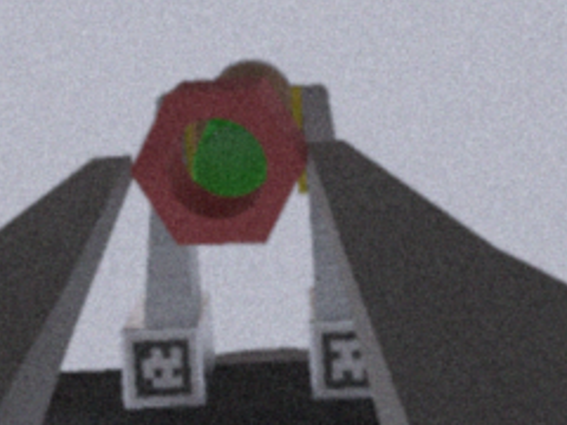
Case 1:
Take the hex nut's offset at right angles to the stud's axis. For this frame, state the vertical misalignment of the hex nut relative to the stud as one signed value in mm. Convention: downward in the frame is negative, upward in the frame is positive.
+5 mm
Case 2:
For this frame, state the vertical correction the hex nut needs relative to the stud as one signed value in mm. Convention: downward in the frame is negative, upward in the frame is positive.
-5 mm
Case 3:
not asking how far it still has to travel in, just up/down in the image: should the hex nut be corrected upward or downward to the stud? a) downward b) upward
a
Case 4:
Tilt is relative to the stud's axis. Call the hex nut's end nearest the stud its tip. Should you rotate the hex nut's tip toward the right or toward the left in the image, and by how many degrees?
Toward the left, 5°
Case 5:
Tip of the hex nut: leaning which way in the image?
Right
